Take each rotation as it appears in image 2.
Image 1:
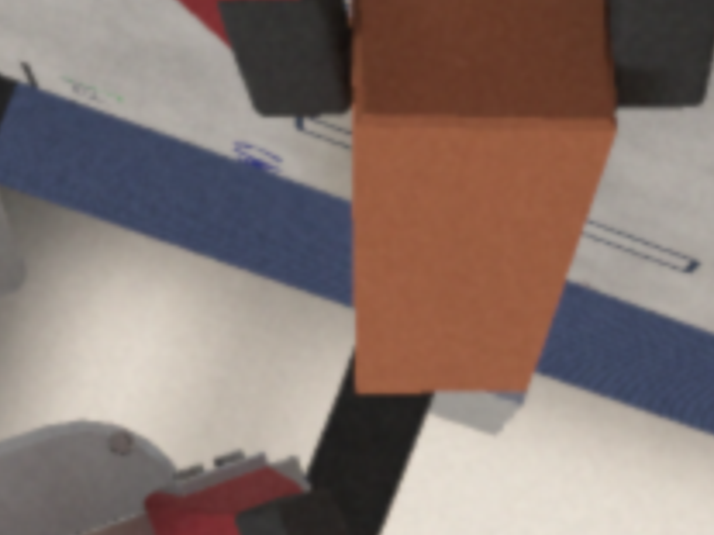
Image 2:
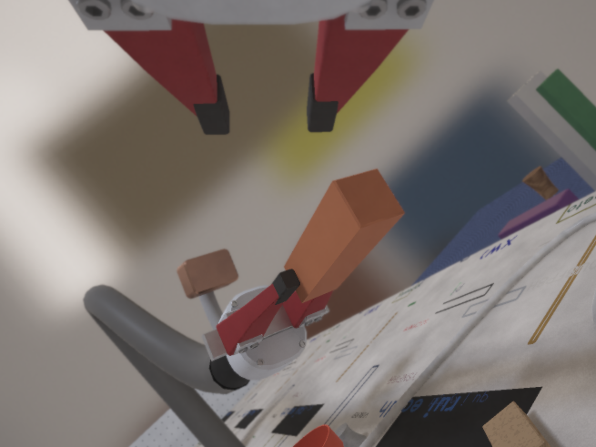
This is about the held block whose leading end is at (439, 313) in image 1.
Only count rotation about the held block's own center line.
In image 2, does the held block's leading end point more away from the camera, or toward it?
toward
